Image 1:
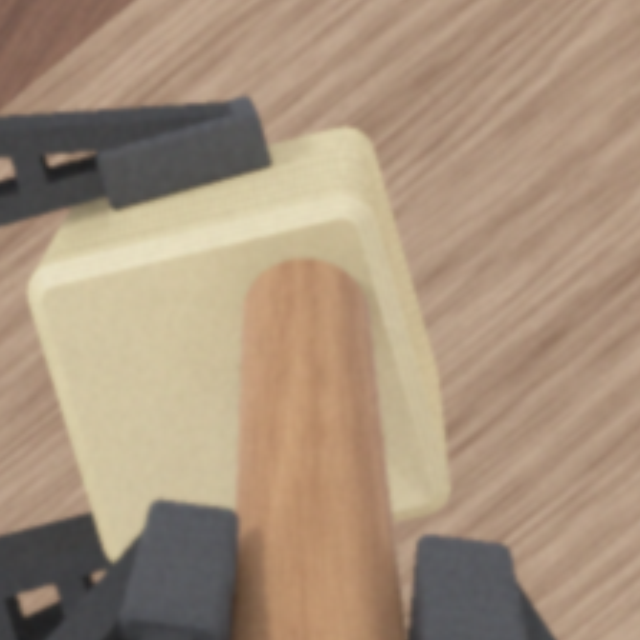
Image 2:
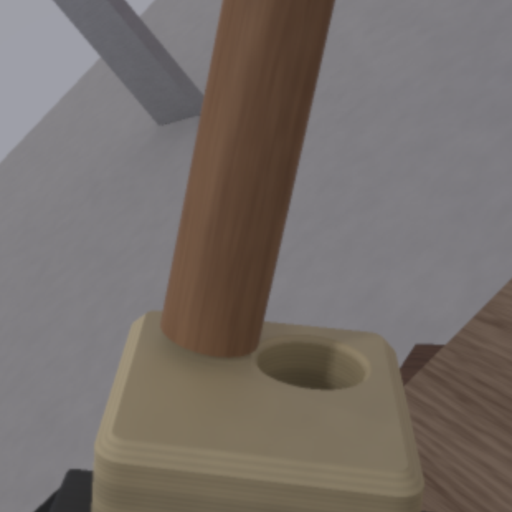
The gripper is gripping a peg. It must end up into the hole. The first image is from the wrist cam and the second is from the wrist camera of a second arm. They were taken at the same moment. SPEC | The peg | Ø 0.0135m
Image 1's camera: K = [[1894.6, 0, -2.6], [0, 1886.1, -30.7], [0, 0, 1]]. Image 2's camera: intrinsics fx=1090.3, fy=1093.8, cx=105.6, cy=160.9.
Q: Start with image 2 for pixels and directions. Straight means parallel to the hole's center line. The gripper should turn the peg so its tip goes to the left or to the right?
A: So the tip goes to the right.
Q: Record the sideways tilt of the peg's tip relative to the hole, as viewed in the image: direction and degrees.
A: Left, 7°
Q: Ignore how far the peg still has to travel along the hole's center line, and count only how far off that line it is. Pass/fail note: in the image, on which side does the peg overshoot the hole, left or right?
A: Left
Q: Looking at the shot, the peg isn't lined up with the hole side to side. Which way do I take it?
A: Right
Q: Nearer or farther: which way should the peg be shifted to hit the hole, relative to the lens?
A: Nearer
